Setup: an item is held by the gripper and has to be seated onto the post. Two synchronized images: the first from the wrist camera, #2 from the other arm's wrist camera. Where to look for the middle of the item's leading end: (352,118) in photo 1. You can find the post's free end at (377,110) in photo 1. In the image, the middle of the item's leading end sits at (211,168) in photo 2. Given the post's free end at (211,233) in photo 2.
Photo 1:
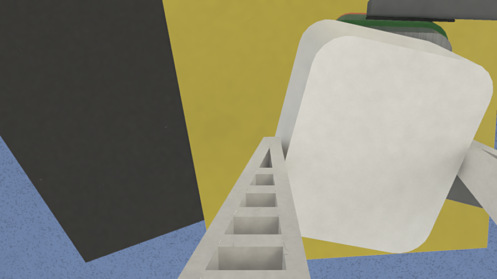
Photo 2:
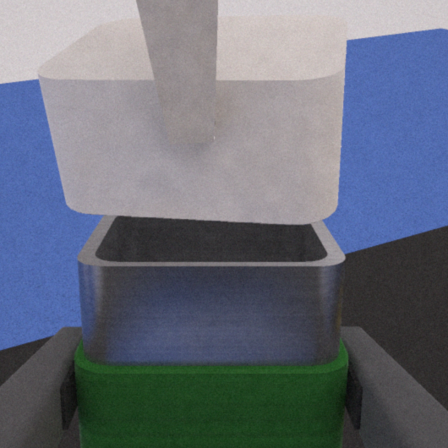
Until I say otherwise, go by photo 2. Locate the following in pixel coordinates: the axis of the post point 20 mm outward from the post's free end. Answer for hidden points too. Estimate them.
(211,146)
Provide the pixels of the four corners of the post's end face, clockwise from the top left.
(107,209), (315,209), (352,266), (70,266)
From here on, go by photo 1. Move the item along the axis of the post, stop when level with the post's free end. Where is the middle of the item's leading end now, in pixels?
(353,108)
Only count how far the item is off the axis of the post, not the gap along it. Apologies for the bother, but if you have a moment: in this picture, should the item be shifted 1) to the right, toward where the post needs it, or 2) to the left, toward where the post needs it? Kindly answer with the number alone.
1
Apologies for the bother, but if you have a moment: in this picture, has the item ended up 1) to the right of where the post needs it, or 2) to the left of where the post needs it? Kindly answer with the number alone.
2
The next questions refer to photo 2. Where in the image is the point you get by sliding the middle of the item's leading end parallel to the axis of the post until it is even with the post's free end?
(211,223)
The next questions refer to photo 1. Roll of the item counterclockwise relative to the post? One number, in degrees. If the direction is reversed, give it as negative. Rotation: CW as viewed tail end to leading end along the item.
-12
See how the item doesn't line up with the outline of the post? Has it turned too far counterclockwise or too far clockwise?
clockwise
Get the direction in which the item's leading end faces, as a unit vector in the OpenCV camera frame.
[0.00, -0.39, 0.92]
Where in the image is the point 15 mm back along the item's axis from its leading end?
(363,136)
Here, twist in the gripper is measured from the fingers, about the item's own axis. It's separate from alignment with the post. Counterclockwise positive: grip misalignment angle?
-12°
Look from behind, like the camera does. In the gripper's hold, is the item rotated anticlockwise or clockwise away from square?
It's rotated clockwise by 12 degrees.
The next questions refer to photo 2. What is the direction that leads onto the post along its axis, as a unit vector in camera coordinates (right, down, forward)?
[0.00, 0.96, 0.29]
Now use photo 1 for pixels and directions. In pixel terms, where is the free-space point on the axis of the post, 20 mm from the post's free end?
(377,126)
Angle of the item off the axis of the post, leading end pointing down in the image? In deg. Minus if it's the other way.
-4
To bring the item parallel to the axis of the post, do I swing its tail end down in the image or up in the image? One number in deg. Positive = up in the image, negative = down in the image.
4
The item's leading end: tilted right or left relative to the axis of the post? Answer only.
left
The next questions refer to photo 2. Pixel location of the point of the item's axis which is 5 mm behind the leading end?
(209,148)
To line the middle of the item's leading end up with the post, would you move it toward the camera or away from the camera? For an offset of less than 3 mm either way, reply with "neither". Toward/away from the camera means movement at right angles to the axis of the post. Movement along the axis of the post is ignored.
toward
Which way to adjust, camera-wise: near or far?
Near.
